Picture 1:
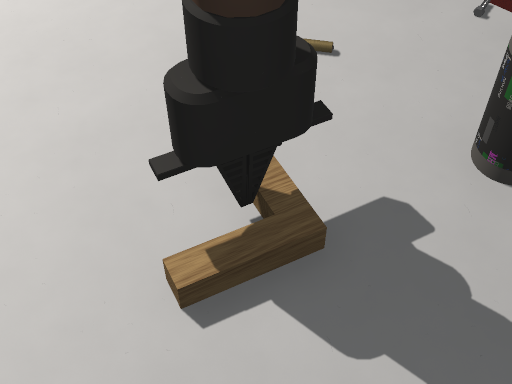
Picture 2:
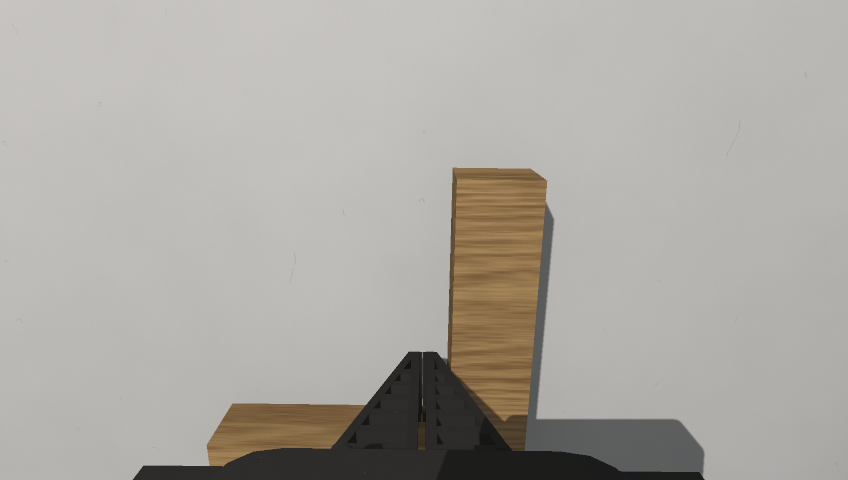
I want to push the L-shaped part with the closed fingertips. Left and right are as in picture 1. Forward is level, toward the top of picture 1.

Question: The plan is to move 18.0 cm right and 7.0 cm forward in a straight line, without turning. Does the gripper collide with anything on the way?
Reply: Yes
